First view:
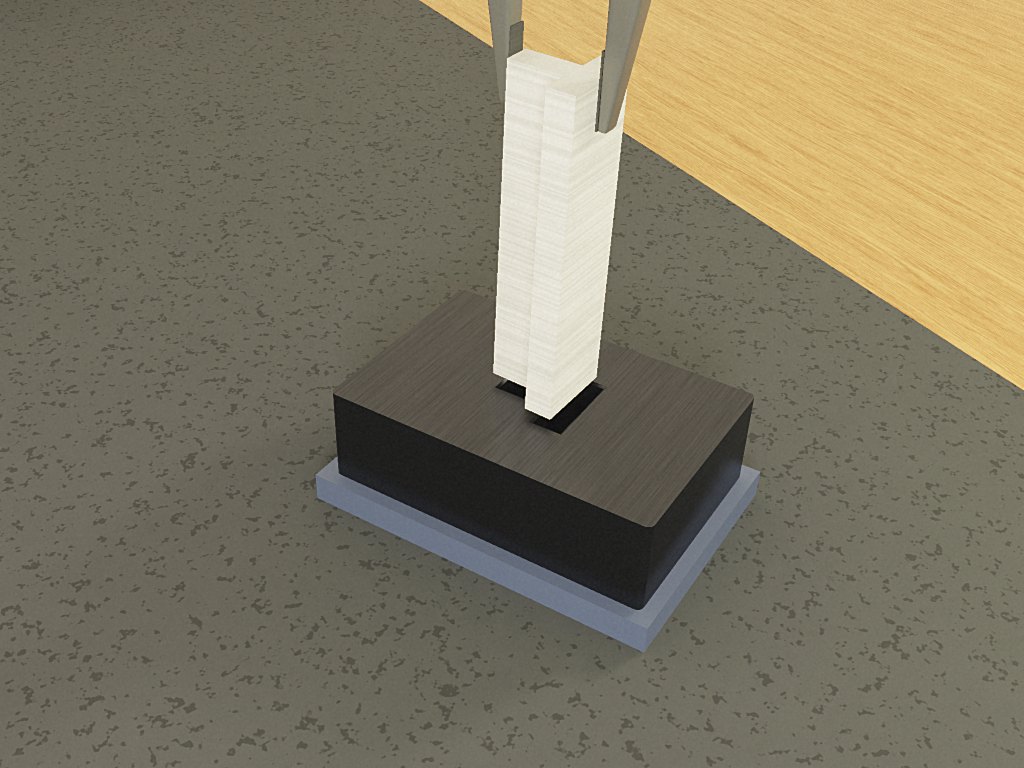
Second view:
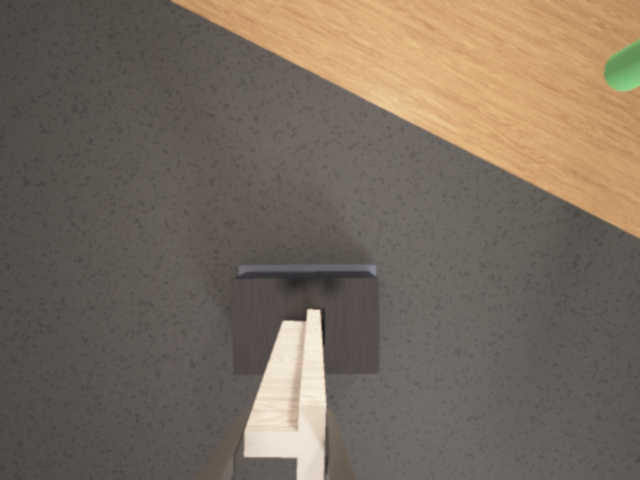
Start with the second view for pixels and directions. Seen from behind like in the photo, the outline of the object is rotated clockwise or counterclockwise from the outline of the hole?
clockwise

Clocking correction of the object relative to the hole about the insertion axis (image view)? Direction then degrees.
CCW 2 deg

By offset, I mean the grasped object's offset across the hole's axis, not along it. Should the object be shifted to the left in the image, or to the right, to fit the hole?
It should be shifted to the right.

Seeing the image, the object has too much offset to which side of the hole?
The left

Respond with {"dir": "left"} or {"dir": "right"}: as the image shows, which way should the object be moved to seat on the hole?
{"dir": "right"}
